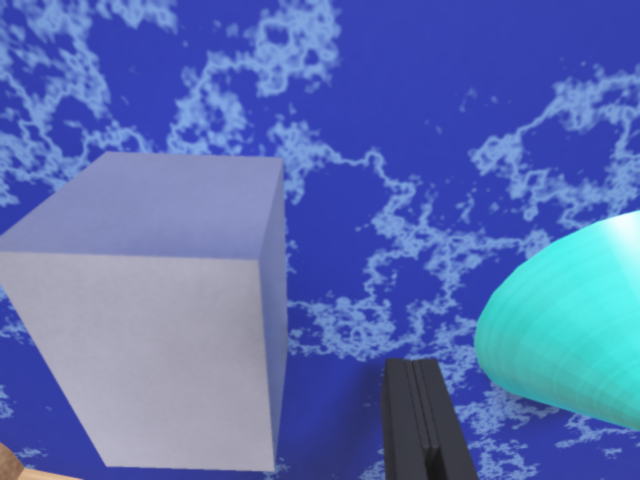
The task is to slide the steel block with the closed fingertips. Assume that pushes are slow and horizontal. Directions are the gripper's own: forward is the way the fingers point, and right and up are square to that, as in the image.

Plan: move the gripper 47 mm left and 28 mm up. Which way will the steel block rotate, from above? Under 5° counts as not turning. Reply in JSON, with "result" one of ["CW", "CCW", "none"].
{"result": "none"}

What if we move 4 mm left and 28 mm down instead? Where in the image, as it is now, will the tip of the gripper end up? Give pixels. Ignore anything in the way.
(385, 432)

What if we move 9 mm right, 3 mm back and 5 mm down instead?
(438, 399)
